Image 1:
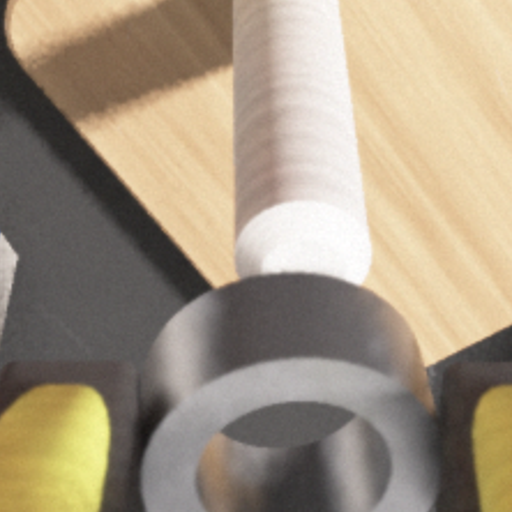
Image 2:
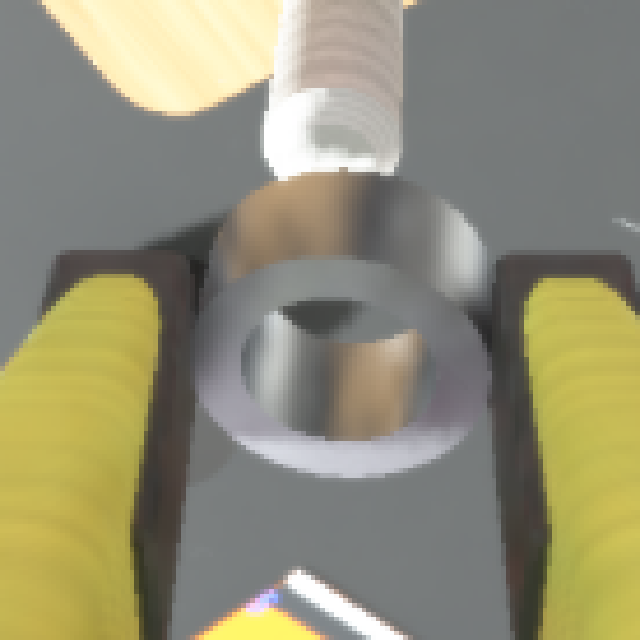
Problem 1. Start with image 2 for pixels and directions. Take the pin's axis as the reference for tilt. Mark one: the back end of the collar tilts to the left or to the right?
left
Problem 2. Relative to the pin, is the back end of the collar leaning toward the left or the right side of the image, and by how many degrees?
Toward the left side, 3 degrees
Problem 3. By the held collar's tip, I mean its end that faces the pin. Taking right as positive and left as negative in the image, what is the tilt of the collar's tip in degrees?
3°
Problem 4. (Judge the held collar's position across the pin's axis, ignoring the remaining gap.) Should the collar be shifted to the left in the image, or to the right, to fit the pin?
It should be shifted to the left.
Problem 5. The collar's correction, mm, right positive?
-1.9 mm
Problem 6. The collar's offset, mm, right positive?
1.9 mm
